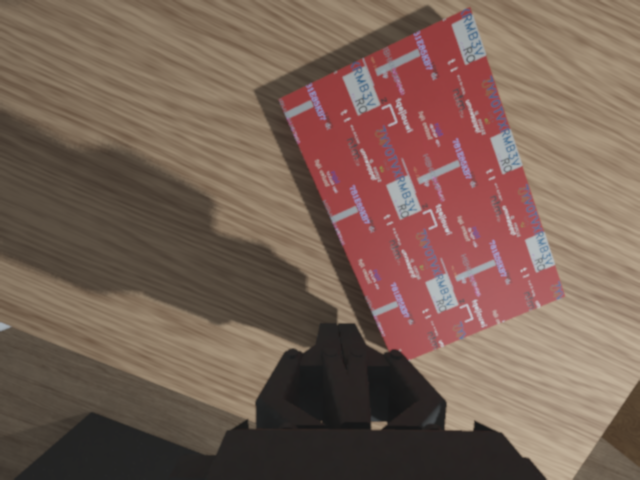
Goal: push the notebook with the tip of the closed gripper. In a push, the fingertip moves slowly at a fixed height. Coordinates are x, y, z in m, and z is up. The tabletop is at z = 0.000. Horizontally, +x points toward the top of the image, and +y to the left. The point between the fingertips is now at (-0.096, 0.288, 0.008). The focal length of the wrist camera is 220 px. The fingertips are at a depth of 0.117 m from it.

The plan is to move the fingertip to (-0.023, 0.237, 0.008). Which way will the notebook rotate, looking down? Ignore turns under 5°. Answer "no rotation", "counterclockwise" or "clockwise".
counterclockwise
